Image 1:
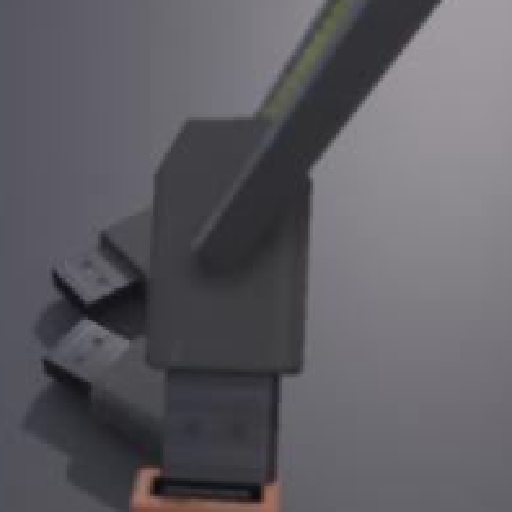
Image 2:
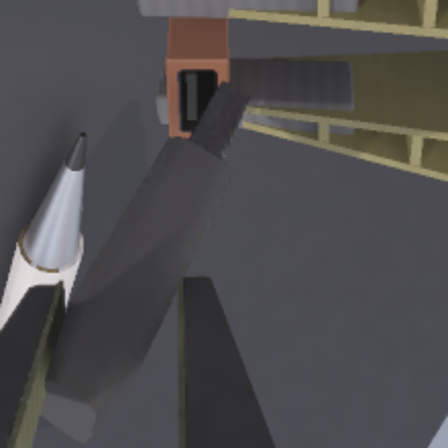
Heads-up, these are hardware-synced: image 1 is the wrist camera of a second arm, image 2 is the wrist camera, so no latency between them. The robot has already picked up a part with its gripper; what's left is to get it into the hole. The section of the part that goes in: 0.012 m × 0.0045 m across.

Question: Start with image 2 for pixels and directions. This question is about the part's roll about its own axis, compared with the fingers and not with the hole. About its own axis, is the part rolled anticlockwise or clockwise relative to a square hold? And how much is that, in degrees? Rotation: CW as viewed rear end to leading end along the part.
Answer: Clockwise, 14.1 degrees

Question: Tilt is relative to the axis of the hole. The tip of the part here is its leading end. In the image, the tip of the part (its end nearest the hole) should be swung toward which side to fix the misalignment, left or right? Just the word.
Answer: left

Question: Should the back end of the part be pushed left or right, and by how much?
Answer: Right, 23.9°

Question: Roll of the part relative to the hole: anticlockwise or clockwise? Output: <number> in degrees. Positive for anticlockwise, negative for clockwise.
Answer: -14.2

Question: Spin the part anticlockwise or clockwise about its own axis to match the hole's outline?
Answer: Anticlockwise

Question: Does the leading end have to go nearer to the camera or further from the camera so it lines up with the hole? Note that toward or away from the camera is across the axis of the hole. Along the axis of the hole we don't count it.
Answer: Further

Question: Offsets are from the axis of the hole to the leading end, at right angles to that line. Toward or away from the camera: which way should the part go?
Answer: Away from the camera

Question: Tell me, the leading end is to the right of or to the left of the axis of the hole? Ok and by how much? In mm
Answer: Right, 4.2 mm

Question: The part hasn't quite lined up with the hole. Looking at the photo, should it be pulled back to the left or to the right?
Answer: It should be pulled back to the left.

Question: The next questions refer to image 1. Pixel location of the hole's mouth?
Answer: [206, 489]

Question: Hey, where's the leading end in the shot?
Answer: [218, 482]

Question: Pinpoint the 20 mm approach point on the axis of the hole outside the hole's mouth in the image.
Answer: [212, 323]

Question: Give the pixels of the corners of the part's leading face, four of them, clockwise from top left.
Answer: [159, 479], [172, 477], [276, 484], [266, 486]

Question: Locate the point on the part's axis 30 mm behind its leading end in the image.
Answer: [232, 205]

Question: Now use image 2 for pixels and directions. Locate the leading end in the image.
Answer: [226, 112]

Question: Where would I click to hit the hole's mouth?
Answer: [197, 102]

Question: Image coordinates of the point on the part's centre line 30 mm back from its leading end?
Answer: [115, 319]

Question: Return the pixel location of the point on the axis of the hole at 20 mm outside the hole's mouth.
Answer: [194, 231]

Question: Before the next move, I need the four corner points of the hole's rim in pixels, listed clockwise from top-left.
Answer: [179, 70], [215, 71], [214, 131], [181, 131]

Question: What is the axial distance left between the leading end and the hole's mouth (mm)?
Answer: 3.2 mm

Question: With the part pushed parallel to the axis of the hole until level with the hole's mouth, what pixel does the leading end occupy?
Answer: [226, 95]

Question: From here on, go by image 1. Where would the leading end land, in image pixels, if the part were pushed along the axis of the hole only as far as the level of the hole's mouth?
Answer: [217, 507]
